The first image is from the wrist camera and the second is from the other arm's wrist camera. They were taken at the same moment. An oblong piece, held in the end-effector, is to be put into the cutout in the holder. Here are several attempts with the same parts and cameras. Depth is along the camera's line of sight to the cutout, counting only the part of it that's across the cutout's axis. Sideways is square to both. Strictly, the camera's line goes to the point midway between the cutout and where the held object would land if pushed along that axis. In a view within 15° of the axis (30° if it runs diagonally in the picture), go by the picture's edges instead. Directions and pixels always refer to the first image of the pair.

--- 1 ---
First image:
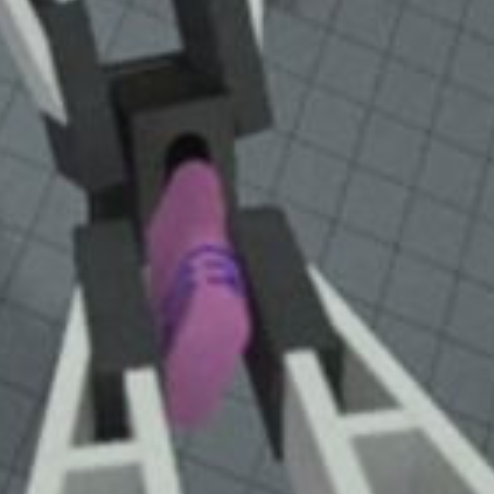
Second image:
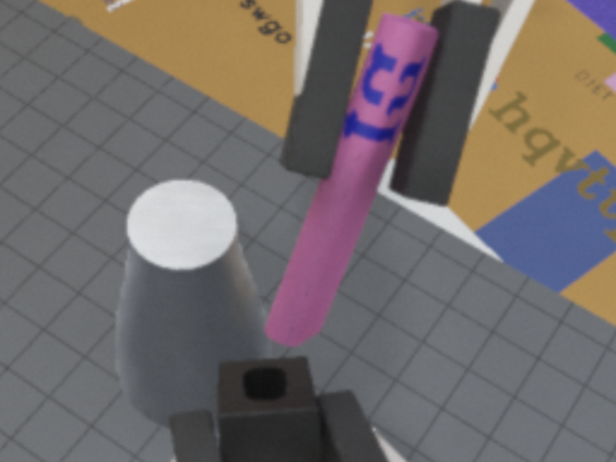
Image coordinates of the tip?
(182, 209)
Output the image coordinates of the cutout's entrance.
(188, 181)
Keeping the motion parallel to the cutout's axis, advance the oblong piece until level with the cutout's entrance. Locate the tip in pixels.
(155, 185)

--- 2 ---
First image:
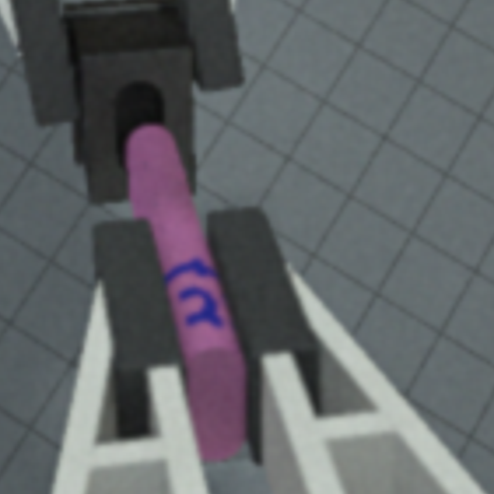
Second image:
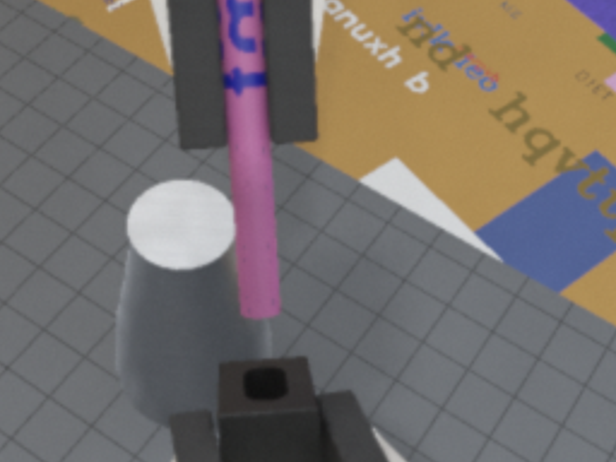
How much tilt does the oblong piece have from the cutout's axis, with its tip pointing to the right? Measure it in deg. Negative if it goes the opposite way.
0.0
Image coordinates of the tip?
(152, 173)
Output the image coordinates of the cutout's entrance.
(140, 129)
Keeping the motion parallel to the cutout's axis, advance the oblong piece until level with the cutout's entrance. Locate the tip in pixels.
(140, 129)

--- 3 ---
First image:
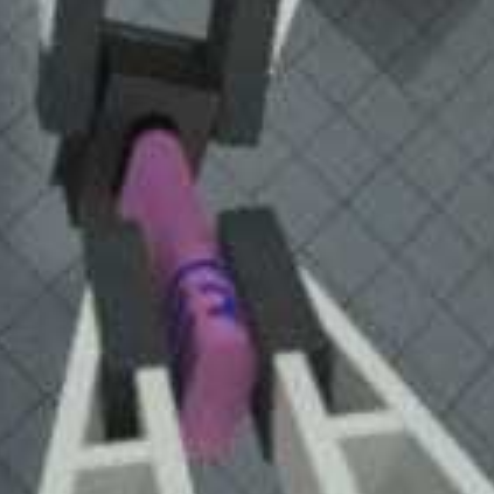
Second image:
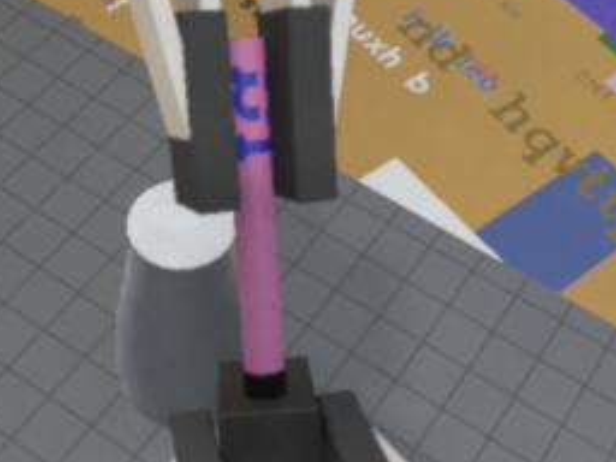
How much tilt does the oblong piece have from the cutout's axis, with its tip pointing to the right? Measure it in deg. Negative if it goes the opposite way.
-0.1
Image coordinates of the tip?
(149, 178)
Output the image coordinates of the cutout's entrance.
(145, 162)
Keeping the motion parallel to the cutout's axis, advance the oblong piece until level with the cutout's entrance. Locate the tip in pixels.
(145, 165)

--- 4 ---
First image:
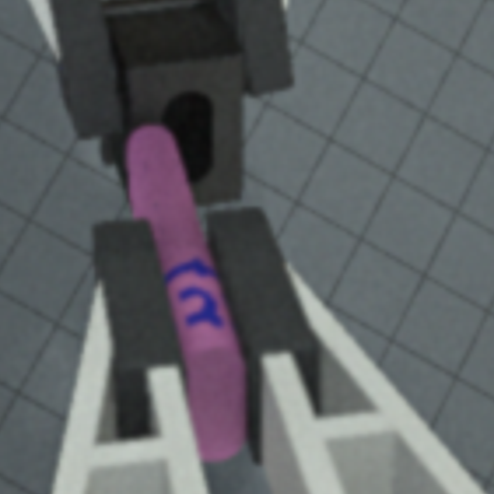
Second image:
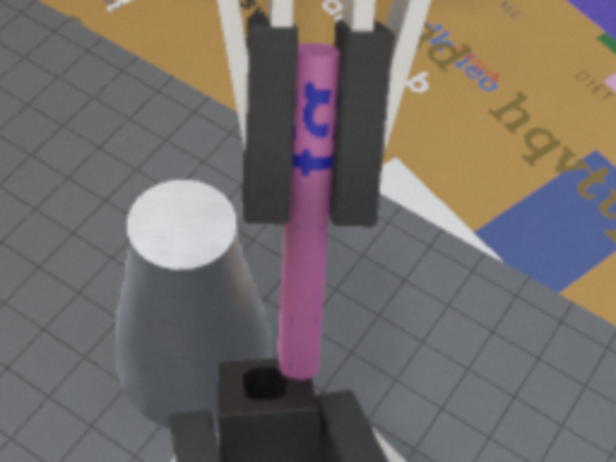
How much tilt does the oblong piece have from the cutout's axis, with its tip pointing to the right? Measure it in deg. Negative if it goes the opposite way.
+3.1
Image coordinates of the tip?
(152, 173)
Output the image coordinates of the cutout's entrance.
(188, 139)
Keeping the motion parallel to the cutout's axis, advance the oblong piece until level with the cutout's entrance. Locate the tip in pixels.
(147, 162)

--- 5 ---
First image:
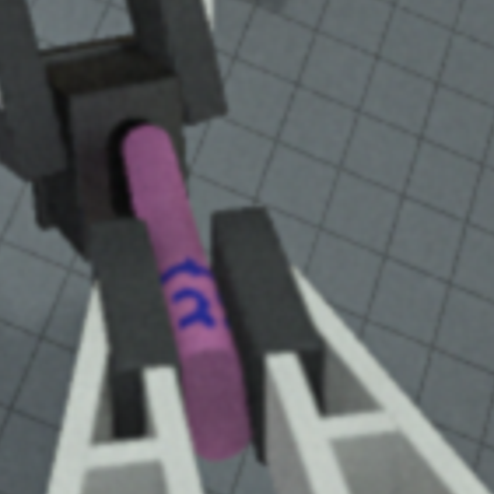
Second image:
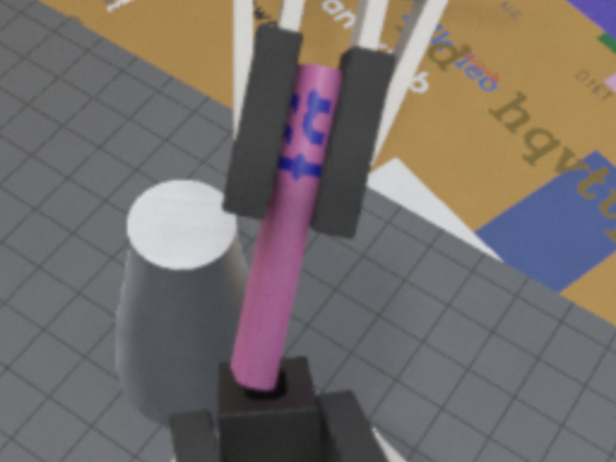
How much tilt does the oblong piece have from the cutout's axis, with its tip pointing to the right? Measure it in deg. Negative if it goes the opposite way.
+15.2
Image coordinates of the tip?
(152, 173)
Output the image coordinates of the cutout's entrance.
(133, 170)
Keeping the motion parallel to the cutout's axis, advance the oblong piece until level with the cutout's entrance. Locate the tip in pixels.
(148, 170)

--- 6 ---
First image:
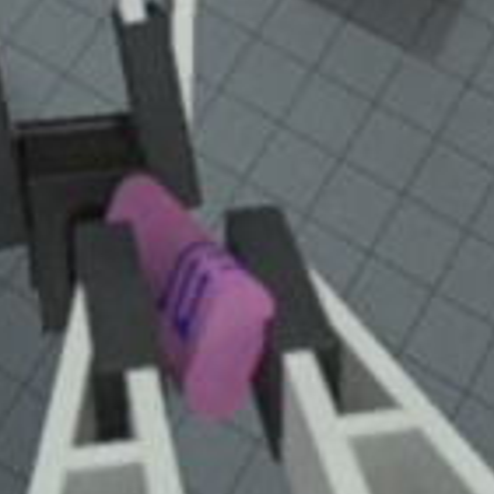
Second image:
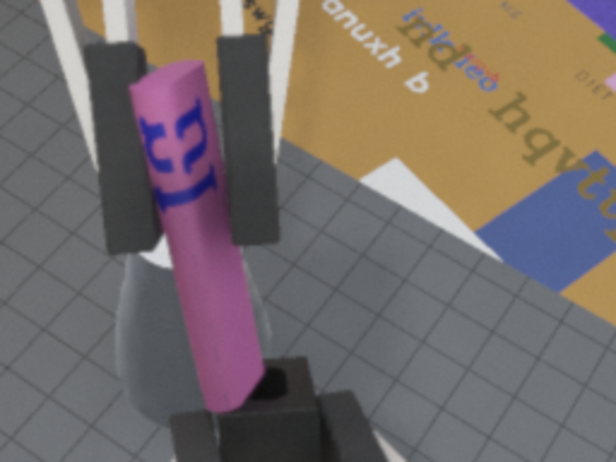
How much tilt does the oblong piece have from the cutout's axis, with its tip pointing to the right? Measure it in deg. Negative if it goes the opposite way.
-7.3
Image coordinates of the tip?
(128, 224)
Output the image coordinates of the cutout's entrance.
(93, 253)
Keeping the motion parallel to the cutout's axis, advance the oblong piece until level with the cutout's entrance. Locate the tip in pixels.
(126, 219)
